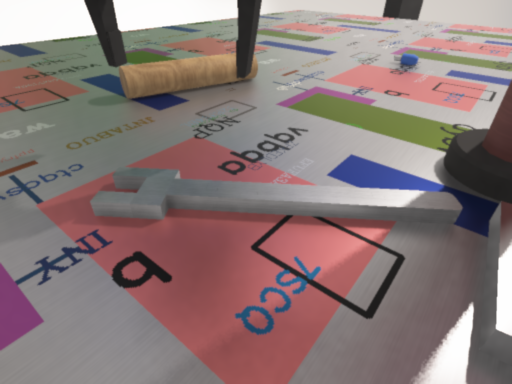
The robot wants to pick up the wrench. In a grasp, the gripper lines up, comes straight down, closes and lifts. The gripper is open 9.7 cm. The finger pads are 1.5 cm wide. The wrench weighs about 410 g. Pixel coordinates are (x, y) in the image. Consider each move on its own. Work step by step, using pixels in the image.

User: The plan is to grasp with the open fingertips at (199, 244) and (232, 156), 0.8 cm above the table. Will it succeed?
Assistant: Way in: clear.
The fingers overlap it by 0.3 cm from their tips.
Width at the pads: 1.8 cm
Once gripped, the pads press on it head-on.
Weight: about 410 g
Center of mass: (260, 197), 2.8 cm horizontally from the middle of where it's gripped
The pads can hold that.
Answer: Yes.

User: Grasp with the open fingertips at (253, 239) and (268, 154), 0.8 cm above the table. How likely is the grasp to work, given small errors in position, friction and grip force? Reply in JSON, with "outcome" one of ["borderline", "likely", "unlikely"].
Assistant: Way in: clear.
The fingers overlap it by 0.3 cm from their tips.
Width at the pads: 1.8 cm
Once gripped, the pads press on it head-on.
Weight: about 410 g
Center of mass: (260, 197), 0.0 cm horizontally from the middle of where it's gripped
The pads can hold that.
Answer: {"outcome": "likely"}

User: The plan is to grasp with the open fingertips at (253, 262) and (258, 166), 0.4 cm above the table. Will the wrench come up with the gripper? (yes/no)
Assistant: Way in: clear.
The fingers overlap it by 0.7 cm from their tips.
Width at the pads: 1.8 cm
Once gripped, the pads press on it head-on.
Weight: about 410 g
Center of mass: (260, 197), 0.3 cm horizontally from the middle of where it's gripped
The pads can hold that.
Answer: yes

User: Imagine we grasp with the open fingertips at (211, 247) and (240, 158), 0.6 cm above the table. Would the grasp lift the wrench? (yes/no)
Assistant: Way in: clear.
The fingers overlap it by 0.5 cm from their tips.
Width at the pads: 1.8 cm
Once gripped, the pads press on it head-on.
Weight: about 410 g
Center of mass: (260, 197), 2.1 cm horizontally from the middle of where it's gripped
The pads can hold that.
Answer: yes
